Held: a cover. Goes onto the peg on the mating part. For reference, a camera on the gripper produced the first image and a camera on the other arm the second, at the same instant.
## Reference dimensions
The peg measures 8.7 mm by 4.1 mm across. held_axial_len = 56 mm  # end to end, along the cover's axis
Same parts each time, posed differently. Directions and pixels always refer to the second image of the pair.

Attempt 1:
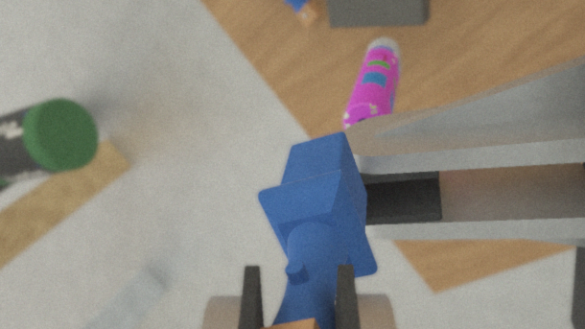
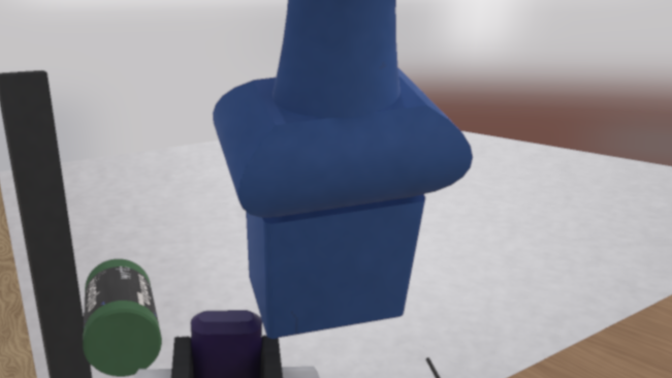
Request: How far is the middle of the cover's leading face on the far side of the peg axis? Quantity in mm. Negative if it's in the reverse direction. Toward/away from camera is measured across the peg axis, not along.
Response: 2

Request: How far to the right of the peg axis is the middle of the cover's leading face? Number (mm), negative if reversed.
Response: 11

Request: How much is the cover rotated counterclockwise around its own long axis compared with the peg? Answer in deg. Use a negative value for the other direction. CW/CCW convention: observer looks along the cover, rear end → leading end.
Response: 9

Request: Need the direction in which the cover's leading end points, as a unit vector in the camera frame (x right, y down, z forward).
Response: [0.04, 0.75, 0.66]

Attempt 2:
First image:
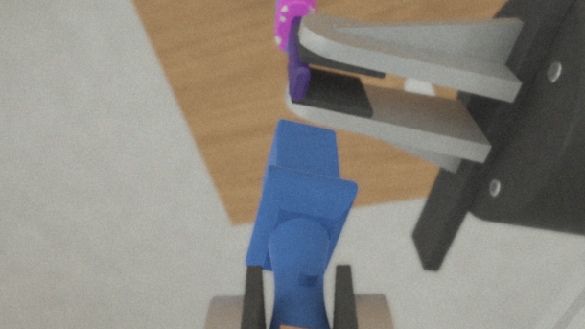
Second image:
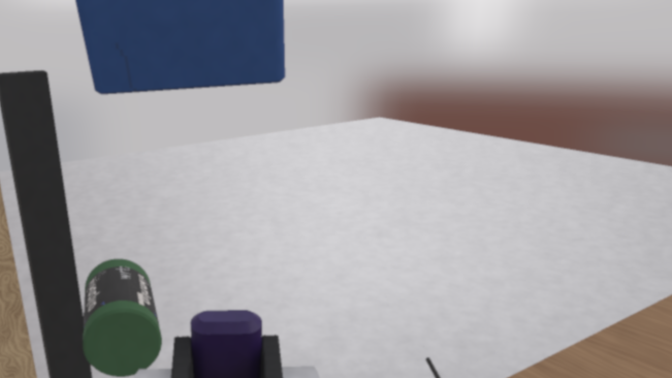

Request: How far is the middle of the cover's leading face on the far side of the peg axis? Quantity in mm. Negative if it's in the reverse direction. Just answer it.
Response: 0

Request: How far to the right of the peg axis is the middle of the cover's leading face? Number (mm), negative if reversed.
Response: -3

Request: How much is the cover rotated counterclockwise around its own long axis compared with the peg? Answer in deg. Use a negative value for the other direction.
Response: -1

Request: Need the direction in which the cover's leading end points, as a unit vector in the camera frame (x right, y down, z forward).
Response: [0.06, 0.80, 0.60]

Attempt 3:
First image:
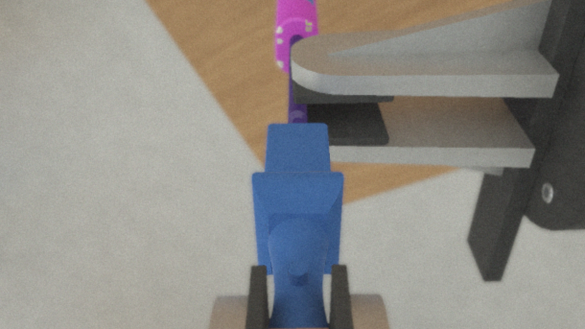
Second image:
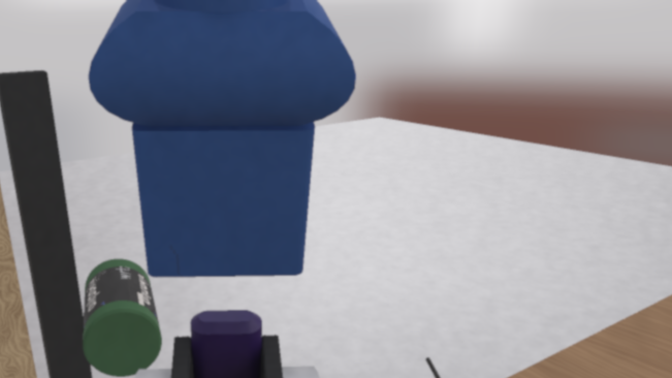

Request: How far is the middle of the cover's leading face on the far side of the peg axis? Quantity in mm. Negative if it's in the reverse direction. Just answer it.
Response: 0

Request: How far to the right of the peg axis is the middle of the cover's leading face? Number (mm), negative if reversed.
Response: 0

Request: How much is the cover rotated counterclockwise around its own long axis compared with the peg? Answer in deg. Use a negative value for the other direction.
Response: 0

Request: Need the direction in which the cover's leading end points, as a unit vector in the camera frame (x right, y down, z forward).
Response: [-0.01, 0.80, 0.60]

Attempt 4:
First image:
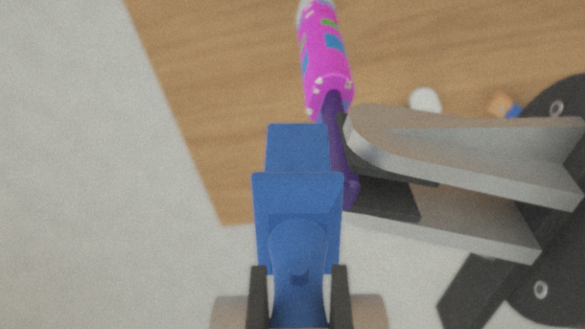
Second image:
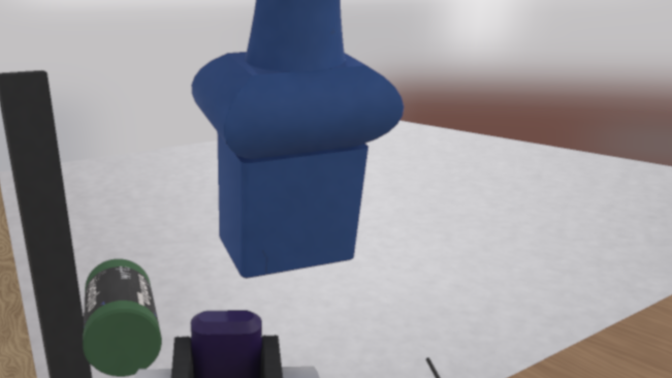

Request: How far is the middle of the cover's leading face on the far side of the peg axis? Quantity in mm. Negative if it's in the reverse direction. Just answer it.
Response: 14

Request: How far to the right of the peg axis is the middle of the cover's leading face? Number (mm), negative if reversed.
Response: 7

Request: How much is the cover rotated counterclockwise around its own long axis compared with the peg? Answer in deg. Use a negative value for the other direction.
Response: 16

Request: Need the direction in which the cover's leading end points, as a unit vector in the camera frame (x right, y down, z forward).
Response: [-0.01, 0.82, 0.57]

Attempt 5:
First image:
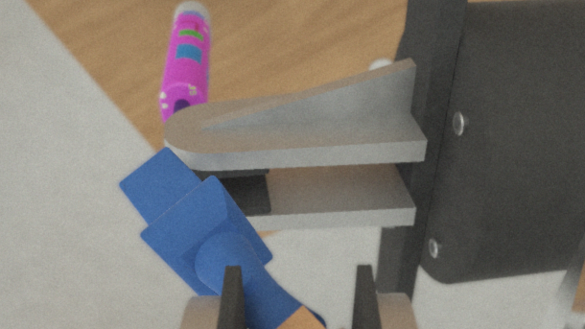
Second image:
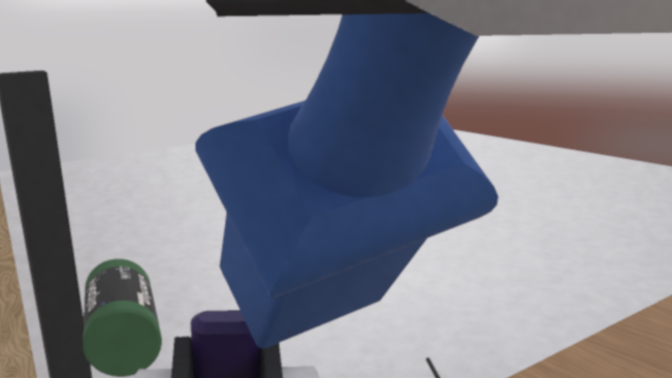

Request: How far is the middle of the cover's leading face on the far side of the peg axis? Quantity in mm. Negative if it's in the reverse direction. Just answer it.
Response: 0

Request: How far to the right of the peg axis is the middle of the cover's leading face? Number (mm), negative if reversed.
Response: 9

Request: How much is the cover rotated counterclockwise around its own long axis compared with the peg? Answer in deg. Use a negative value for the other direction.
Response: 24

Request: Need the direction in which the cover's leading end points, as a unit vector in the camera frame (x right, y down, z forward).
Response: [-0.10, 0.44, 0.89]

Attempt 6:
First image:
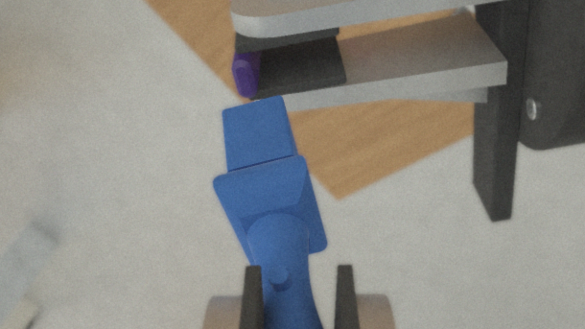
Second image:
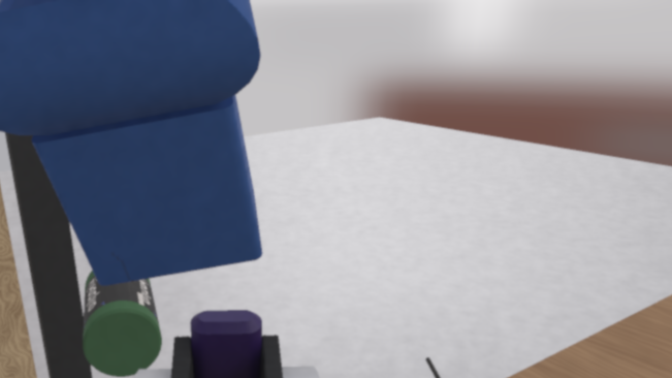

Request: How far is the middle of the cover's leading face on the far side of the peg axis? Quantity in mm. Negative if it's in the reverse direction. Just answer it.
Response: -3

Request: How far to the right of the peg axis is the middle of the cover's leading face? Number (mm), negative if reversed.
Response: -5

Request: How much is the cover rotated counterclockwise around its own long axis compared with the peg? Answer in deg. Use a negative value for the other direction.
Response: 2

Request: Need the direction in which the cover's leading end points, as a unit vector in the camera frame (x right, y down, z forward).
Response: [0.16, 0.71, 0.68]
